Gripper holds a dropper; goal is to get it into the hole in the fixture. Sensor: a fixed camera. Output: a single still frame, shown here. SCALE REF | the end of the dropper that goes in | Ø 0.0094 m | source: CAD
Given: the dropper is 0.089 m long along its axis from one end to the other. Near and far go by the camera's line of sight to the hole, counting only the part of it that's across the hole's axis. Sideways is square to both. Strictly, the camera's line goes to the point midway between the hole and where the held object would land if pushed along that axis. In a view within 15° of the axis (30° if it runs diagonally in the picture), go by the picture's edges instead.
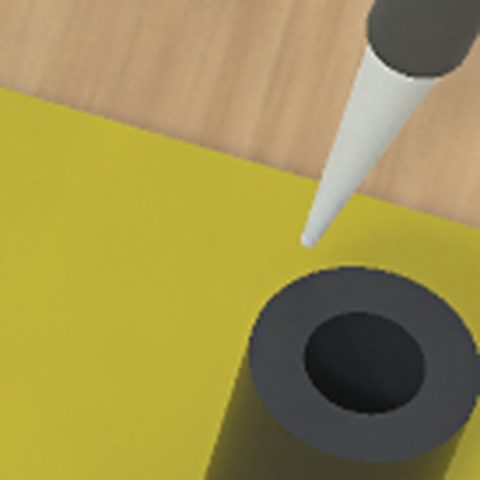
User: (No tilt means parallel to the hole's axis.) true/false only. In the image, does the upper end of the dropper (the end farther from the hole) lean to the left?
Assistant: false

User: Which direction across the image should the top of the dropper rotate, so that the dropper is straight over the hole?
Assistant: Left

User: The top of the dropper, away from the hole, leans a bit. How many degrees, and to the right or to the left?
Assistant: 5° to the right

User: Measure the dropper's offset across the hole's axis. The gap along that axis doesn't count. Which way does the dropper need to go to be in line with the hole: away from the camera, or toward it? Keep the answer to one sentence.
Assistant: It needs to go toward the camera.

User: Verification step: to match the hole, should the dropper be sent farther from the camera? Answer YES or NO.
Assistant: NO

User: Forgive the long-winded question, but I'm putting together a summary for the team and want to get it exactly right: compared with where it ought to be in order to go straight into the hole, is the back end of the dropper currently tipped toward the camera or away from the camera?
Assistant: Toward

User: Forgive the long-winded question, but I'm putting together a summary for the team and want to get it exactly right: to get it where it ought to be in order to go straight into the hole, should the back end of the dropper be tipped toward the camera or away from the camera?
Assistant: Away

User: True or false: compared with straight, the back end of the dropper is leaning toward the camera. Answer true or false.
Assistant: true

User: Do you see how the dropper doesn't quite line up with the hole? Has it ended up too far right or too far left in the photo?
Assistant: It's ended up too far left.
